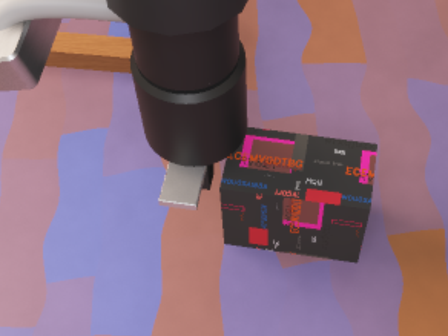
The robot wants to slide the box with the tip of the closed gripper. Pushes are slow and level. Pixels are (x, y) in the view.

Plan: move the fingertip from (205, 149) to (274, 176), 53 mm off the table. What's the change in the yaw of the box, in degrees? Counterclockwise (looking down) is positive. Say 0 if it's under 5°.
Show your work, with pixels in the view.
In the view, it goes mostly right.
The center of mass is at (297, 196). Projected to the push's height, it's at (298, 181).
The push's line passes through the center of mass.
Pushing right, through the center of mass, slides it with almost no turn.
Answer: 0
